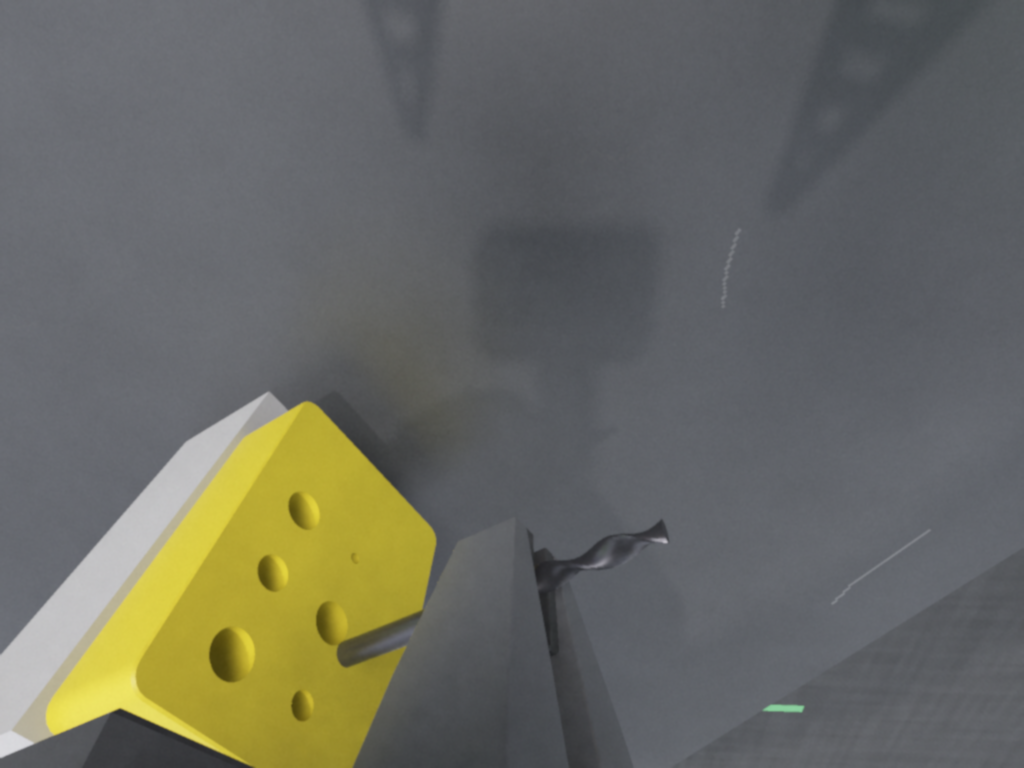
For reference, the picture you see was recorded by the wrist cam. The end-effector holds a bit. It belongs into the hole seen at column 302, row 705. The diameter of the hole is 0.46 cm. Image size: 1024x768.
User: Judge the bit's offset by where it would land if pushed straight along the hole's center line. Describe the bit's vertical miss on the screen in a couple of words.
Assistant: Too far up
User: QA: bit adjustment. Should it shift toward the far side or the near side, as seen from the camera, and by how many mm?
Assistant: Near side, 4.2 mm
